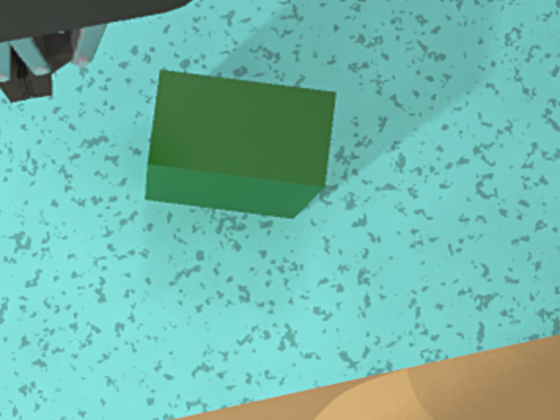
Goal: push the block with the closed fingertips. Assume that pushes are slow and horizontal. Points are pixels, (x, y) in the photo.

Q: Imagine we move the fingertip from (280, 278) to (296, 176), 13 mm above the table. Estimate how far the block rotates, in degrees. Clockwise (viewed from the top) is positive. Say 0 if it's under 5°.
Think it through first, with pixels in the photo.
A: In the photo, it goes mostly up.
The center of mass is at (232, 150). Projected to the push's height, it's at (227, 161).
The push's line passes right of the center of mass.
Pushing up, right of the center of mass, turns it counterclockwise.
Answer: -31
